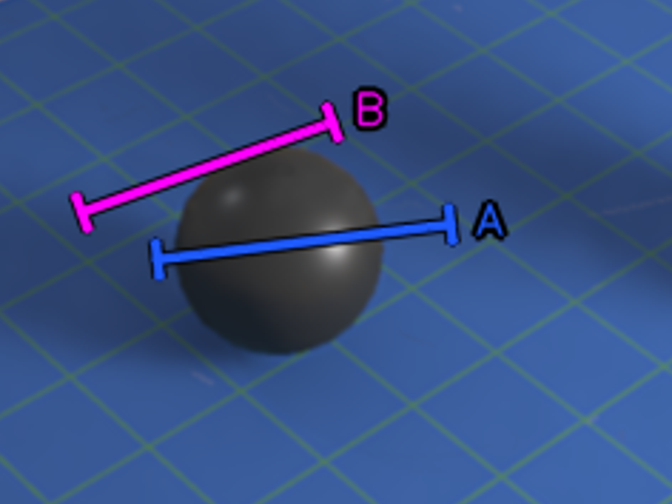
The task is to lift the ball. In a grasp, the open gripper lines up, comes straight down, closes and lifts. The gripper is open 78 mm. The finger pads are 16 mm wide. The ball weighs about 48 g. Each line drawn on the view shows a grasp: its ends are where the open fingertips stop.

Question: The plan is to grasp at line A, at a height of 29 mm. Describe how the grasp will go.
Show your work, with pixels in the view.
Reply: Open fingertips: [157, 259] and [450, 224]
Way in: clear.
The fingers overlap it by 25 mm from their tips.
Width at the pads: 52 mm
Once gripped, the pads press on it about 10° from head-on.
Weight: about 48 g
Center of mass: [278, 250], 0 mm horizontally from the middle of where it's gripped
The pads can hold that.
Answer: It's held firmly, and lifts cleanly.
